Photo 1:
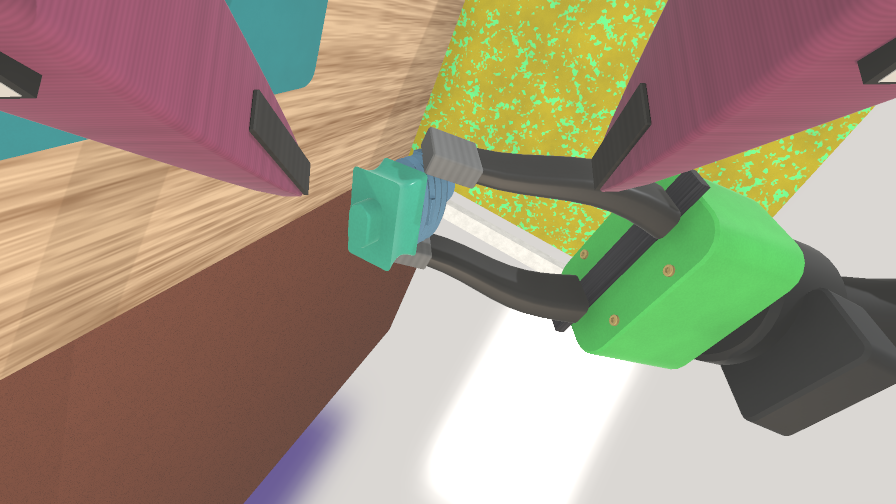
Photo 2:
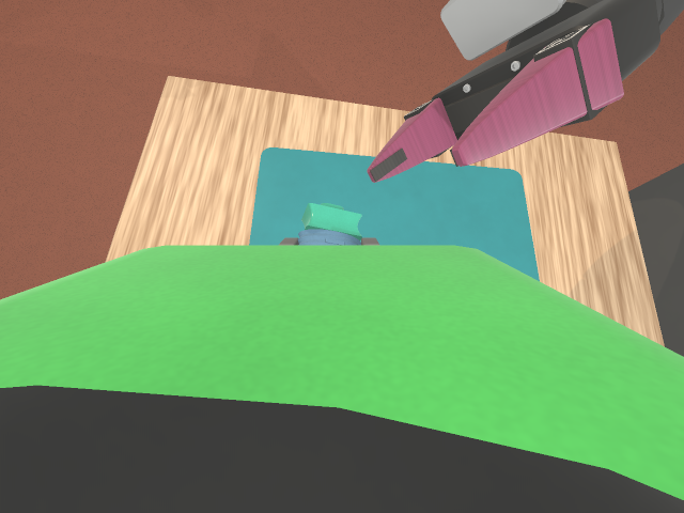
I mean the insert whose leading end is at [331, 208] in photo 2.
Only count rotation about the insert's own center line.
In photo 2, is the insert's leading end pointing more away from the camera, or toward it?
away
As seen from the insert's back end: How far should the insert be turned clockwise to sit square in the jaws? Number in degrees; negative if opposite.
-19
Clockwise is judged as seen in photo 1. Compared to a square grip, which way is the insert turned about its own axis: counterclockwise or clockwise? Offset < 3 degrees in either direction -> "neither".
counterclockwise
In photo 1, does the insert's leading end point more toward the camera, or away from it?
toward
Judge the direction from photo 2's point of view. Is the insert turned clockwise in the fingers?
yes
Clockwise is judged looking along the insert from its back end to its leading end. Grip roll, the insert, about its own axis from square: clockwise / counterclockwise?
clockwise
